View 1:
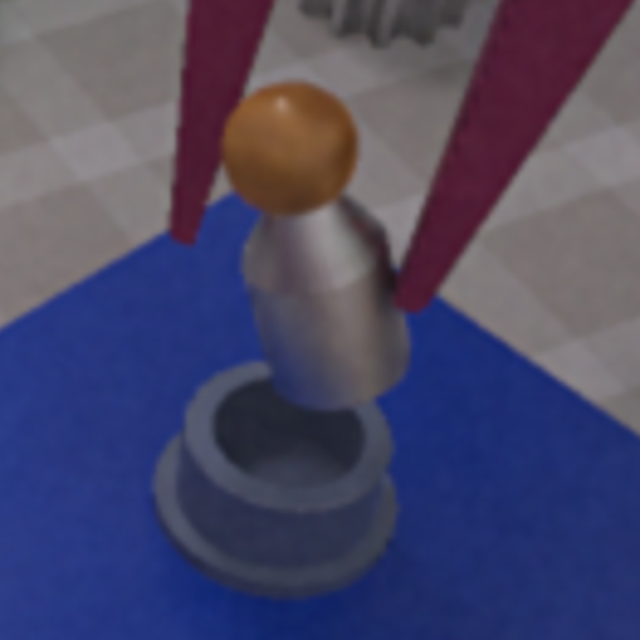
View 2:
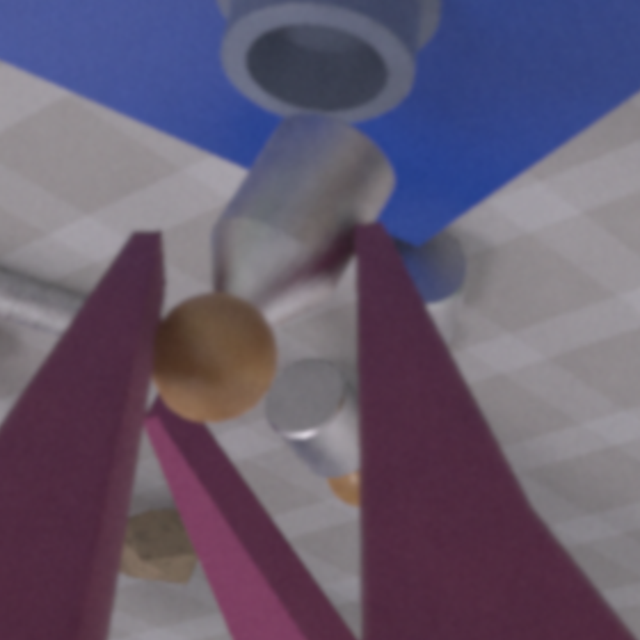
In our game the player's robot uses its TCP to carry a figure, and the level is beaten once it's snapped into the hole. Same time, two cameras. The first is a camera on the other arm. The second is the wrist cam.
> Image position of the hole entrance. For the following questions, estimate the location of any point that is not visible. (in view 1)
[288, 431]
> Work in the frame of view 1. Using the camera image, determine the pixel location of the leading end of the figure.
[340, 366]
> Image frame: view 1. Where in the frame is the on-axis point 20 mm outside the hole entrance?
[321, 279]
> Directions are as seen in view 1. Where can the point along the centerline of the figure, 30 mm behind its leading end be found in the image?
[278, 99]
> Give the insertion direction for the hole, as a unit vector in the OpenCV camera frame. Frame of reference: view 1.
[0.02, 0.67, 0.75]
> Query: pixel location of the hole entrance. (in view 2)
[316, 68]
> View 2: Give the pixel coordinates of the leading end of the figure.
[337, 154]
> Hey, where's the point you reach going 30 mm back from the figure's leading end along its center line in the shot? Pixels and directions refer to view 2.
[185, 403]
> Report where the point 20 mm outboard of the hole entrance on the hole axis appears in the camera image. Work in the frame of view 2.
[289, 235]
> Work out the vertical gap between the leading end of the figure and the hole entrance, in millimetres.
10.2 mm
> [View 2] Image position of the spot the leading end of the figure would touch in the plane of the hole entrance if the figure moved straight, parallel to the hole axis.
[349, 73]
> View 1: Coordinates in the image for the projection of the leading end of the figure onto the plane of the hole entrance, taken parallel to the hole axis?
[323, 440]
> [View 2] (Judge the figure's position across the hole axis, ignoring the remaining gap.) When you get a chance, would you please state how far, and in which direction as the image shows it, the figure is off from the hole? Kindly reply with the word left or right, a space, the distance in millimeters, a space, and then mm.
right 3.4 mm
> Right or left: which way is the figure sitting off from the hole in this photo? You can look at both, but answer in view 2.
right
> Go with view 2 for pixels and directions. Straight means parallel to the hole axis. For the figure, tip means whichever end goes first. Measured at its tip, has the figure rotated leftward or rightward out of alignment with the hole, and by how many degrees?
Rightward, 20°
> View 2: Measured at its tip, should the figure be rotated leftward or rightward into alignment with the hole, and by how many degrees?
Leftward, 20°
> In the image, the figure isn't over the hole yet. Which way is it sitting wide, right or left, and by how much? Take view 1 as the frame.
Right, 3.4 mm
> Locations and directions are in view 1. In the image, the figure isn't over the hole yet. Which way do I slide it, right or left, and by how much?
Left, 3.4 mm
